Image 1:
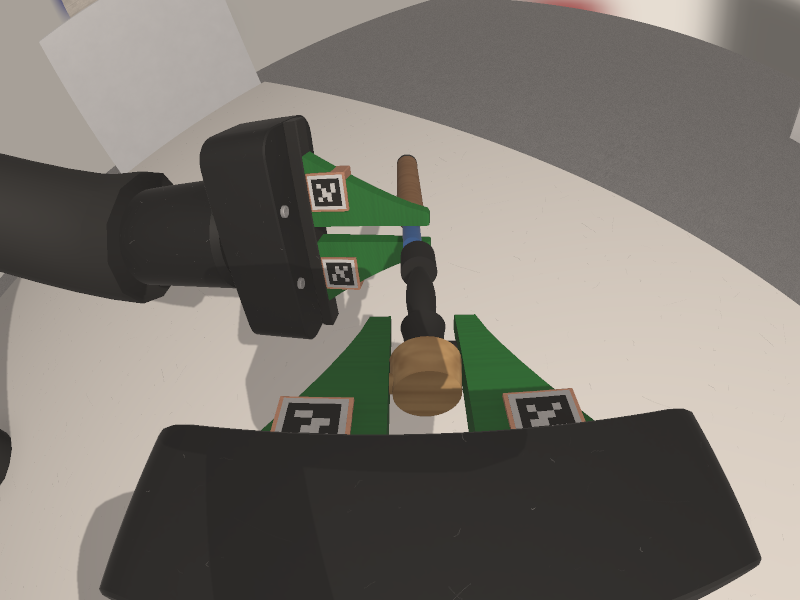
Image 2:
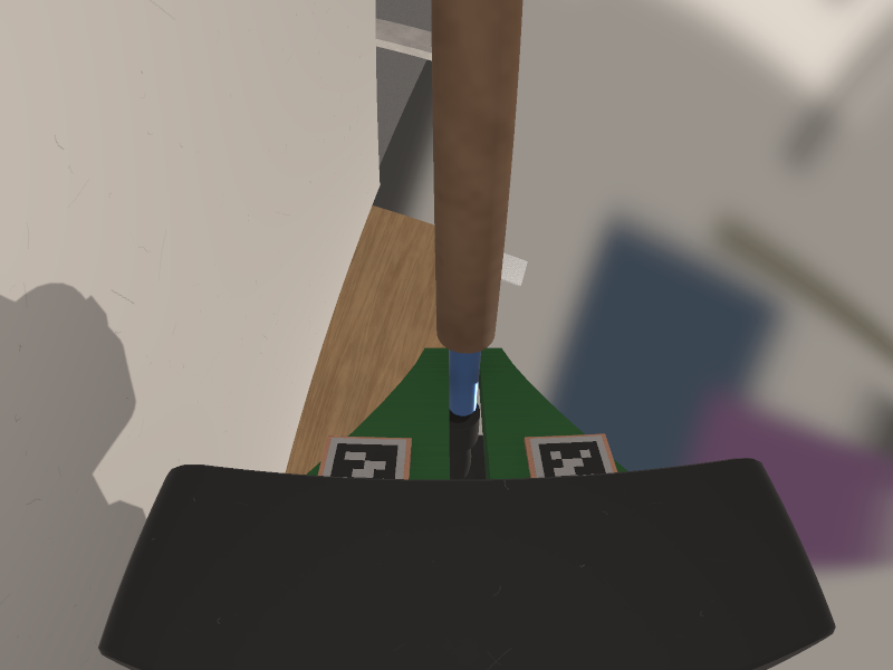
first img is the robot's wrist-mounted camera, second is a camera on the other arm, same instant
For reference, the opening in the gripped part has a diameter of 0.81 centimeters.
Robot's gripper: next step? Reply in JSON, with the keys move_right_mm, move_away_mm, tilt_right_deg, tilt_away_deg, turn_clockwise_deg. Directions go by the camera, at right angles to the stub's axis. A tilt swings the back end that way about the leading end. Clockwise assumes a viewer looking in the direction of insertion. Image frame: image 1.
{"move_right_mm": -1.7, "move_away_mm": -1.2, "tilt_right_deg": 0, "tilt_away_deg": 1, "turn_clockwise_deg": 0}
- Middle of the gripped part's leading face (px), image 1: (417, 255)
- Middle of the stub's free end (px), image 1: (412, 245)
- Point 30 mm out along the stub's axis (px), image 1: (415, 289)
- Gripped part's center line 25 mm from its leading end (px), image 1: (420, 292)
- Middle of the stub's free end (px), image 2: (462, 404)
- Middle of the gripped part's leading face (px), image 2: (457, 411)
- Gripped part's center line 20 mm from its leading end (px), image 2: (457, 446)
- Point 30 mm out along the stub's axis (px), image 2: (459, 457)
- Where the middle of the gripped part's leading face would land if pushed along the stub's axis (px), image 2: (457, 399)
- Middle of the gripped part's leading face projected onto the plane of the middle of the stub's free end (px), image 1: (417, 248)
